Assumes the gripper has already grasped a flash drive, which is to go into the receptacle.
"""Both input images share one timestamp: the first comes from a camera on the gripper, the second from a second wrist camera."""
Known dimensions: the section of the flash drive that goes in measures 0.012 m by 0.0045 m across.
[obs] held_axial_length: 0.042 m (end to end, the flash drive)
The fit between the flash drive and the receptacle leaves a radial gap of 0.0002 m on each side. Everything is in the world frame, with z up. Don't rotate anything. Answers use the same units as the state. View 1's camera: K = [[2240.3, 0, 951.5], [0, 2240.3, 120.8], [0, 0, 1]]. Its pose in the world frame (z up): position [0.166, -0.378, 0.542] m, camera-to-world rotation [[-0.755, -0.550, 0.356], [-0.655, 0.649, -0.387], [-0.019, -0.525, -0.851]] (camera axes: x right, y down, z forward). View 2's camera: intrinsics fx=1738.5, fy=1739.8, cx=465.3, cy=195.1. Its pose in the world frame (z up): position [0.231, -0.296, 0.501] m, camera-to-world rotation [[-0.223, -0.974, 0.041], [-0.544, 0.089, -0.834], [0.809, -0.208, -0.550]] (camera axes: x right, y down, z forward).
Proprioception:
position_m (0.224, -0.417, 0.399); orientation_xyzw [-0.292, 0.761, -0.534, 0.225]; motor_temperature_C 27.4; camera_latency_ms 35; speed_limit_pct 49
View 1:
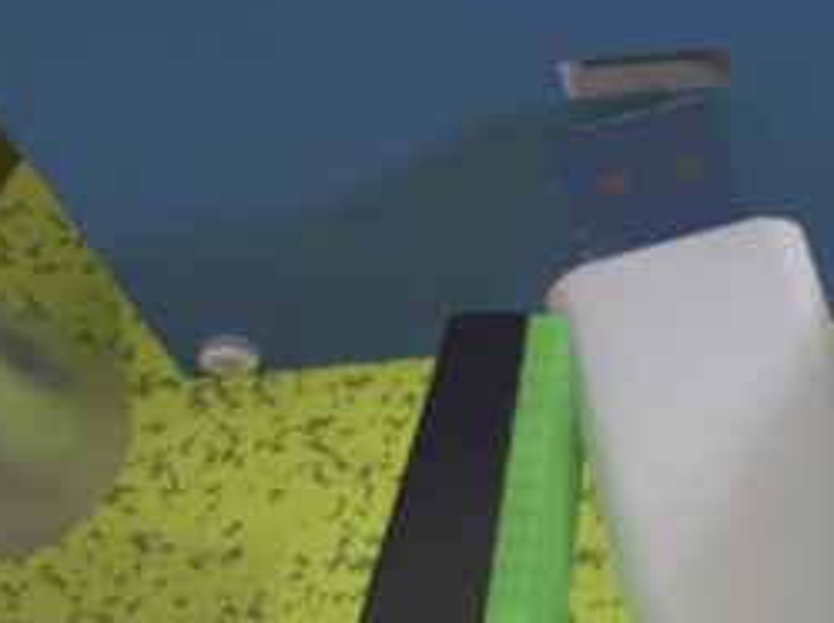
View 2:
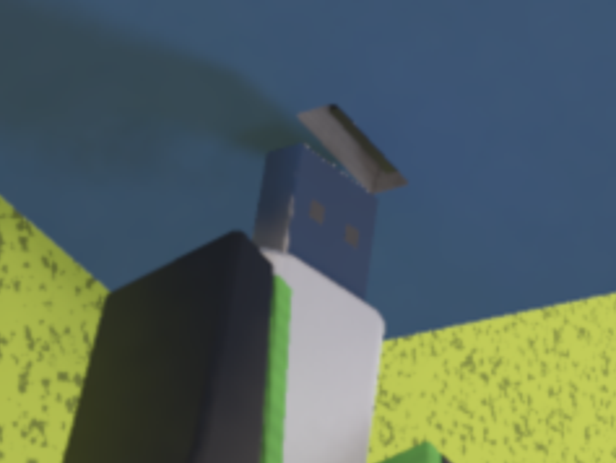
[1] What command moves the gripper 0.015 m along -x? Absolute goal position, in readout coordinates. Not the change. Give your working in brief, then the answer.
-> Now at (0.224, -0.417, 0.399)
Move by (-0.015, 0.000, 0.000)
x: 0.224 - 0.015 = 0.209
y: -0.417 + 0.000 = -0.417
z: 0.399 + 0.000 = 0.399
Final answer: (0.209, -0.417, 0.399)

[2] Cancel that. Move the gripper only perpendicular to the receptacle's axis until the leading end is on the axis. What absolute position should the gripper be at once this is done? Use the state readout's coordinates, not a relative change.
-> (0.223, -0.418, 0.401)
